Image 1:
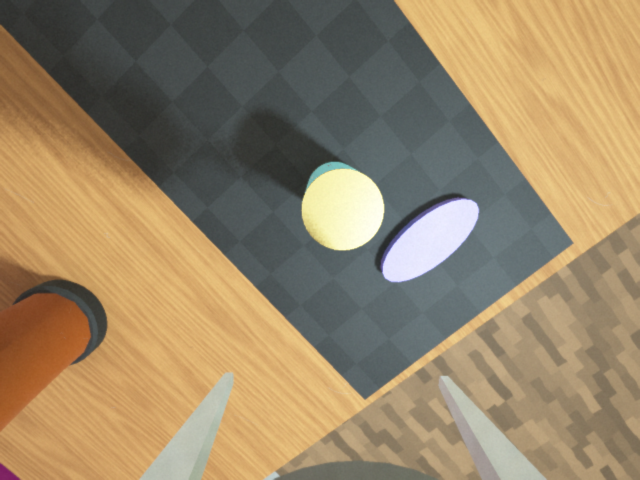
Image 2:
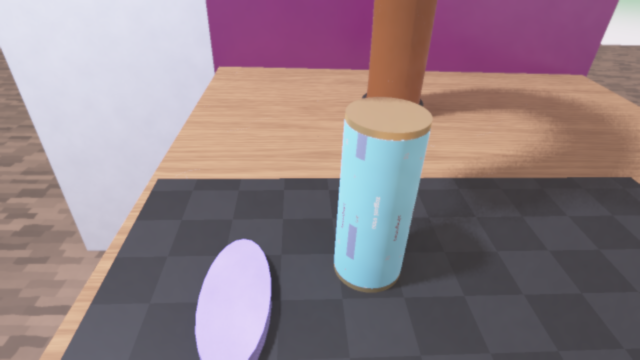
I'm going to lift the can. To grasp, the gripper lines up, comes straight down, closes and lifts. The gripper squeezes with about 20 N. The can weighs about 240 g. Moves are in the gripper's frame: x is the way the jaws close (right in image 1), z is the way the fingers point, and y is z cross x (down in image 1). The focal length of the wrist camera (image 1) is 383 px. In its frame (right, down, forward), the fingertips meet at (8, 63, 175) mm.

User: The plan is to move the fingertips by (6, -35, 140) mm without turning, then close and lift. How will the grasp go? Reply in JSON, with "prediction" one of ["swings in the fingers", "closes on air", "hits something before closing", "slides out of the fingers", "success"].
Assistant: {"prediction": "slides out of the fingers"}

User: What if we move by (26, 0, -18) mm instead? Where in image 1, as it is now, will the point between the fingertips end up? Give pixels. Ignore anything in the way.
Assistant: (401, 405)

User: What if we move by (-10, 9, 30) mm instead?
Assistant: (314, 361)

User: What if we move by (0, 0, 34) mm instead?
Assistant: (333, 342)

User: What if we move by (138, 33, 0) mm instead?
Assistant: (621, 444)

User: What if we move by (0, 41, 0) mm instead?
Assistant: (333, 453)

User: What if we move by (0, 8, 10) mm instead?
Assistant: (335, 381)

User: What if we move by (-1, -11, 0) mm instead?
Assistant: (333, 358)
